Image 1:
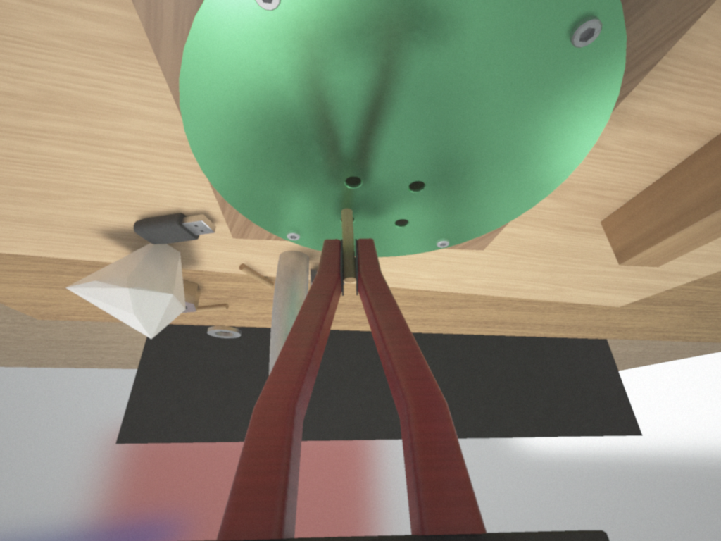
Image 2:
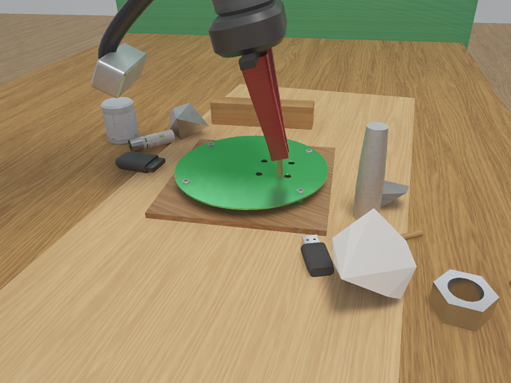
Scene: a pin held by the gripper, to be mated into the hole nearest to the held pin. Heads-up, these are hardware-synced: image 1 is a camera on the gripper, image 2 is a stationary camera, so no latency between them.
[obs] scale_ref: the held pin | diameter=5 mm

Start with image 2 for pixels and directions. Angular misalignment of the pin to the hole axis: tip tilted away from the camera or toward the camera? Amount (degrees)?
toward, 2 deg
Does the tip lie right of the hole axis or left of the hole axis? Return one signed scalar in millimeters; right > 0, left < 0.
-7.1
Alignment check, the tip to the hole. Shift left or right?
right
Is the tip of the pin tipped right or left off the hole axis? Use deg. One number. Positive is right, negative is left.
0
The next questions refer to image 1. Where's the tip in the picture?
(346, 211)
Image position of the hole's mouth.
(347, 220)
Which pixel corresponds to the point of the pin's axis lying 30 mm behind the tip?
(349, 270)
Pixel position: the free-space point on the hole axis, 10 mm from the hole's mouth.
(347, 238)
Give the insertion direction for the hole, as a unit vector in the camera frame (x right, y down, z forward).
[-0.01, -0.89, 0.46]
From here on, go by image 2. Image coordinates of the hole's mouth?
(287, 175)
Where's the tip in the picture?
(279, 175)
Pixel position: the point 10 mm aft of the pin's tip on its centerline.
(279, 165)
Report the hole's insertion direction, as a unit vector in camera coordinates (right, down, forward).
[0.02, 0.86, 0.52]
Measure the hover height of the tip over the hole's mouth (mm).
0.3 mm
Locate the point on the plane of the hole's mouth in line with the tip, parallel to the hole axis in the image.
(279, 175)
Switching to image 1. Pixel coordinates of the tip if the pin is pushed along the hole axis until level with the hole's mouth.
(346, 211)
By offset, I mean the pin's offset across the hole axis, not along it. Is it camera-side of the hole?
Yes.
